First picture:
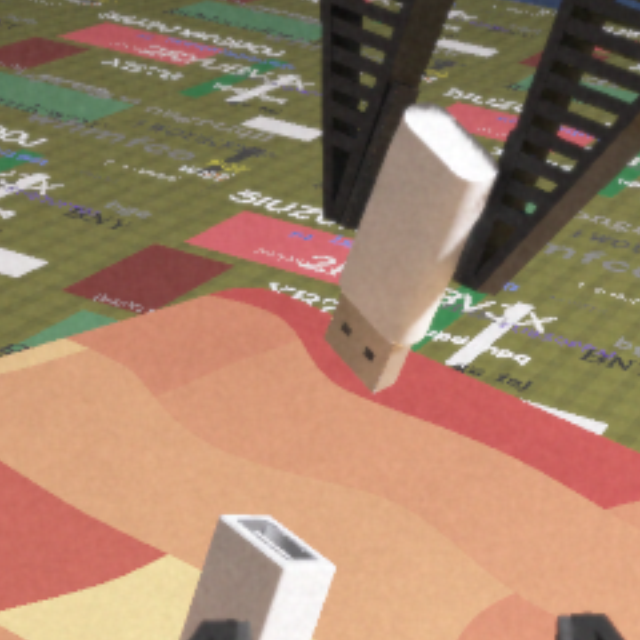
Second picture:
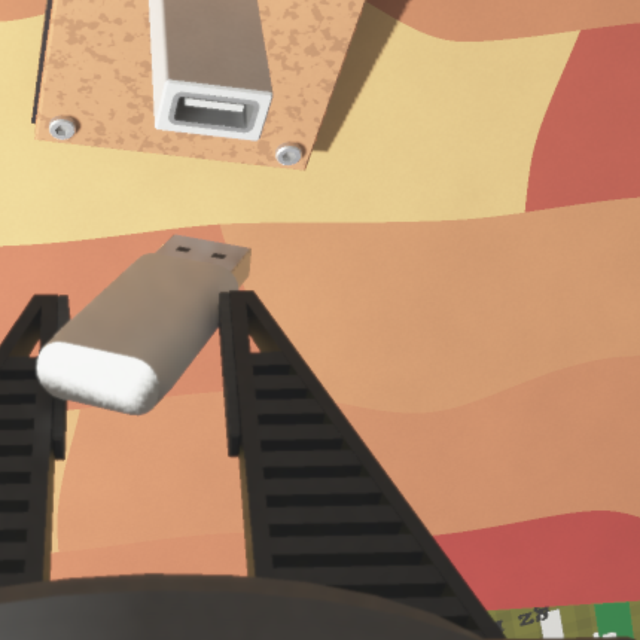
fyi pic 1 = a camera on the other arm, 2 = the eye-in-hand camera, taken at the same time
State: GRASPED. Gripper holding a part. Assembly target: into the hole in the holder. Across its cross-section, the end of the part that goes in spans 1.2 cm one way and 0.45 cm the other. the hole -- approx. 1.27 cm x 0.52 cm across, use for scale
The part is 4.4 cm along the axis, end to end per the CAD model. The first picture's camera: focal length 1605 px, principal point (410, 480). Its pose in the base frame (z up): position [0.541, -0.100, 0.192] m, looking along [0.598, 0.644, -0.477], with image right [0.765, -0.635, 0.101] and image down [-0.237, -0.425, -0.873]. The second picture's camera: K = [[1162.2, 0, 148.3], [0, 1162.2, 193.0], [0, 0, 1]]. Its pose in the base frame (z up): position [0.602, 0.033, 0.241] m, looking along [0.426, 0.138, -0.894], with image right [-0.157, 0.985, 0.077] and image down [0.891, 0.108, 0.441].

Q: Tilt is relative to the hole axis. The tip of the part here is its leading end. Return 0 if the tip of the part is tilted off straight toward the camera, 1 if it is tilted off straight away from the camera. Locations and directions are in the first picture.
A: 1
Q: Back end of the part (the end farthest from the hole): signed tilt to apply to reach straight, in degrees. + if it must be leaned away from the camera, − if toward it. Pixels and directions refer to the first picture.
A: 34°
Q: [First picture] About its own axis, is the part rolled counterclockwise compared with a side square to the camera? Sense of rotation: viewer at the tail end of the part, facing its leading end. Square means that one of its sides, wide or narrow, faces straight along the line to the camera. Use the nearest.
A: No
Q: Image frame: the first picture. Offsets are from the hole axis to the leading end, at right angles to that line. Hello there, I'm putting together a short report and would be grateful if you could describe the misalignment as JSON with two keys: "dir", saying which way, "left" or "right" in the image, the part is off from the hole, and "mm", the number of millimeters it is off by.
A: {"dir": "right", "mm": 2.9}
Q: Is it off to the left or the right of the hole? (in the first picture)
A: right
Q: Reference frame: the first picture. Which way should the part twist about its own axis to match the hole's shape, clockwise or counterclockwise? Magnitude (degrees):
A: 10° clockwise
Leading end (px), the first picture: (358, 361)
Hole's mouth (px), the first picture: (277, 539)
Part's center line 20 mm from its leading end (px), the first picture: (397, 269)
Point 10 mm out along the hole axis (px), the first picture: (297, 481)
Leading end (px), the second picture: (211, 254)
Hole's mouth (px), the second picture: (213, 112)
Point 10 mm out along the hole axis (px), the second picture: (218, 152)
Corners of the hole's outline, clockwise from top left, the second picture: (179, 95), (254, 104), (247, 128), (173, 120)
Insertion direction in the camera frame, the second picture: [-0.03, -0.69, 0.73]
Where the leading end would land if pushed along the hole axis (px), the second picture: (199, 121)
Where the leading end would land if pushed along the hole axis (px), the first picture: (295, 545)
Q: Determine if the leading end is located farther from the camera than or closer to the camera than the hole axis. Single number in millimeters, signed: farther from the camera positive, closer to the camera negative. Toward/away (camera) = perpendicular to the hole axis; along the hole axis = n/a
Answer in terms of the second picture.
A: 1.5
